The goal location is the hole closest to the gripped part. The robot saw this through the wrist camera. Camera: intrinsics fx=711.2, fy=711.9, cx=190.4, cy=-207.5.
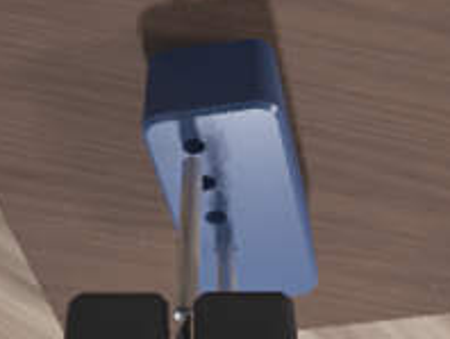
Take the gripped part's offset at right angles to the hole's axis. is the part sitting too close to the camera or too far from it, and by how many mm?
too far from the camera, 1.0 mm

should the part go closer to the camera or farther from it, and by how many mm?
closer to the camera, 1.0 mm

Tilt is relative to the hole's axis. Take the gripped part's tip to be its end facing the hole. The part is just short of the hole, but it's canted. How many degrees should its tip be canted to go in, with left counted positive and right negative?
+1.9°
